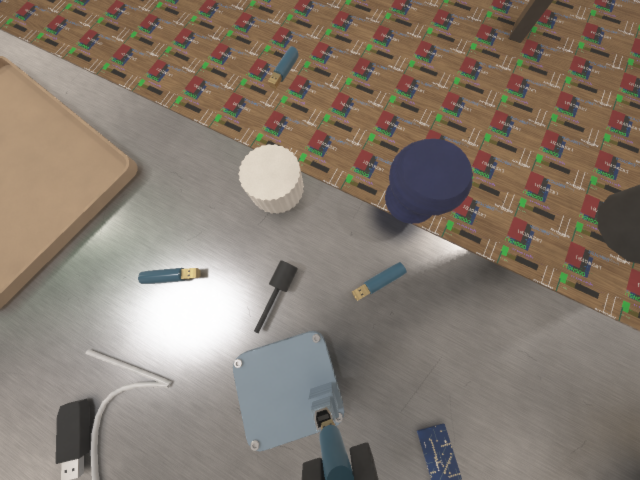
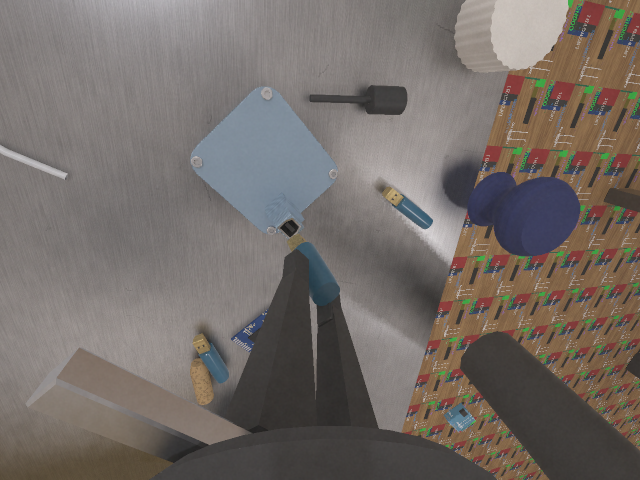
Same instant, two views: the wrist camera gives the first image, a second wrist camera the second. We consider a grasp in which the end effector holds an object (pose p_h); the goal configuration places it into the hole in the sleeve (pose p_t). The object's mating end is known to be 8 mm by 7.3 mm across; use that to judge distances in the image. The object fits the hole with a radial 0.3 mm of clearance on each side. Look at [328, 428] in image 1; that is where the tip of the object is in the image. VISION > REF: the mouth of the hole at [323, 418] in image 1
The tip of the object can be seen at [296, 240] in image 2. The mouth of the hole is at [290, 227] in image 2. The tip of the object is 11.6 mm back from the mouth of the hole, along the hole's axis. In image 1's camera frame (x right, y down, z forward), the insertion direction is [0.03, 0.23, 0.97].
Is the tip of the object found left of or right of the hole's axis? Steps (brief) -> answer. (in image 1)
Tip at [328, 428], hole at [323, 418]
Gap along the axis ≈ 11.6 mm
Pushed straight in, it lands at [328, 417]
Its miss has a component of 5.0 px right
Scale that way ≈ 1.71 px/mm
Offset = 5.0 / 1.71 = 2.9 mm
Answer: right

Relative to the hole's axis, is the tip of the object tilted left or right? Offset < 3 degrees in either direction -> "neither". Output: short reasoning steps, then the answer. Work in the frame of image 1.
Tip at [328, 428]
30 mm back along its center line: [335, 461]
If it were straight, that would be at [328, 465]
The difference has a component of 7.2 px right
At about 2.39 px/mm, that's 7.2 / 2.39 = 3.0 mm
Its rear end leans asin(3.0 / 30) = 6° that way, so its tip points left
Answer: left

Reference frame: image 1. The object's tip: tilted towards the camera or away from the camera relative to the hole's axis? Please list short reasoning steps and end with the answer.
If it were straight, the object would be seen about 24° from end-on
It's seen about 22° from end-on
Its rear end leans 24 - 22 = 2° towards the camera, so its tip points away from the camera
Answer: away
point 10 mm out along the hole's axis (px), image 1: [323, 426]
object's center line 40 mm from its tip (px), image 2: [322, 287]
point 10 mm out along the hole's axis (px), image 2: [293, 235]
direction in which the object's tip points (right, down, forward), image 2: [-0.33, -0.48, 0.81]
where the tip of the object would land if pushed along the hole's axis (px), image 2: [292, 232]

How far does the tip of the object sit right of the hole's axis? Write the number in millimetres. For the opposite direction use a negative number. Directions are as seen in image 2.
0.3
